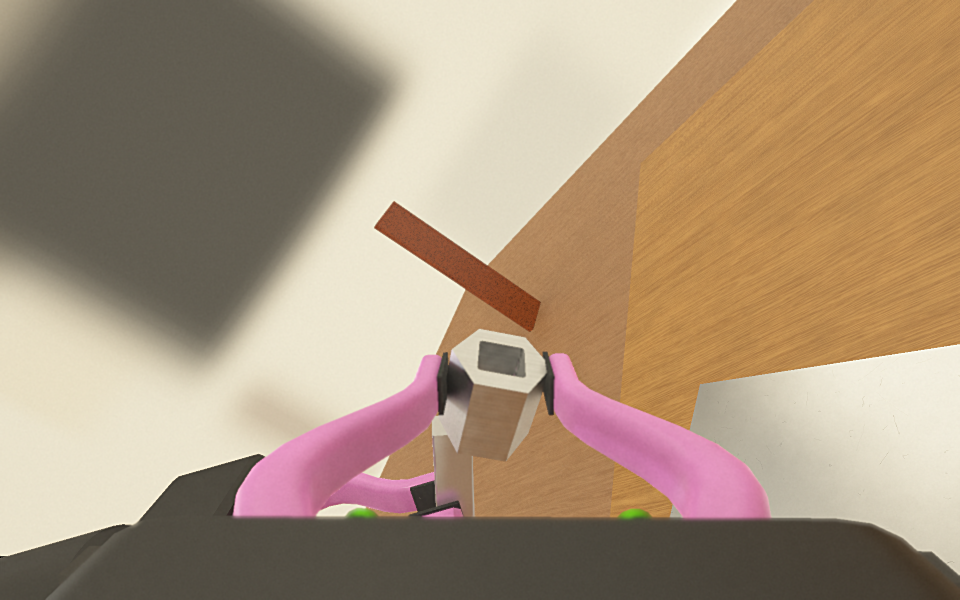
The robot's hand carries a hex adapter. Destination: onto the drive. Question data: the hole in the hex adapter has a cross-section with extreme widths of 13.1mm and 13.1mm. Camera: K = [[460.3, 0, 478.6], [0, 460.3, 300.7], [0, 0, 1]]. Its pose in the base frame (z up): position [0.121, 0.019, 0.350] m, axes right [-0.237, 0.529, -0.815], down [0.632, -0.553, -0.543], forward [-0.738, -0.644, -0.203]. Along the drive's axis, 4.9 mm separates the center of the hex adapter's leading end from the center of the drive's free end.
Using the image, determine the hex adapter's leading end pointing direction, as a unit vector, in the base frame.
[0.19, -0.89, -0.41]
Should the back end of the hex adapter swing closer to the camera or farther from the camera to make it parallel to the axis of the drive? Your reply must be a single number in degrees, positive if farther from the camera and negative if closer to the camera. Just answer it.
+18
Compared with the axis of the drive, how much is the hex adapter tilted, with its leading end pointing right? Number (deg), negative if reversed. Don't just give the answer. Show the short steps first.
Leading end at x=483, y=426
20 mm back along its center line: x=496, y=376
If it were straight, that would be at x=481, y=364
The difference has a component of 13.5 px right
At about 3.49 px/mm, that's 13.5 / 3.49 = 3.9 mm
Its back end leans asin(3.9 / 20) = 11° that way, so its leading end points left
Answer: -11
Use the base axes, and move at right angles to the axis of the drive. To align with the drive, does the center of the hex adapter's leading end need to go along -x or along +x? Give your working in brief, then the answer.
Move right ≈ -10.0 mm, along [-0.28, 0.52, -0.80]
Move farther from the camera ≈ 10.6 mm, along [-0.86, -0.51, -0.03]
x: -10.0 × -0.28 + 10.6 × -0.86 = -6.3 mm
Answer: -x
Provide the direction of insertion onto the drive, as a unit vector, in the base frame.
[0.42, -0.68, -0.59]
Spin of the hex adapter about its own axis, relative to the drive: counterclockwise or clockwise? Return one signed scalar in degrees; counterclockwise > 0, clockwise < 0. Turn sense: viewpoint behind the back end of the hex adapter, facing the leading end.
-8
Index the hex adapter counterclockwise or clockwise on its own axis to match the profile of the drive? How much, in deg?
Counterclockwise, 8 degrees
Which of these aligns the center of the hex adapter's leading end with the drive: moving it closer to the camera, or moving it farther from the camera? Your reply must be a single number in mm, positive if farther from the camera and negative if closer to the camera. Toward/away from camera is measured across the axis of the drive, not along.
+10.6
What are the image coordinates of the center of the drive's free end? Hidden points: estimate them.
x=451, y=424
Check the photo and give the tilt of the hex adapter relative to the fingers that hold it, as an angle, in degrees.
75 degrees
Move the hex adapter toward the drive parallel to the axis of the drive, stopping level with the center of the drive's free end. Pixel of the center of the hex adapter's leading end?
x=483, y=440
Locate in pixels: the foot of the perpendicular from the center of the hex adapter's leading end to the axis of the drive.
x=450, y=410
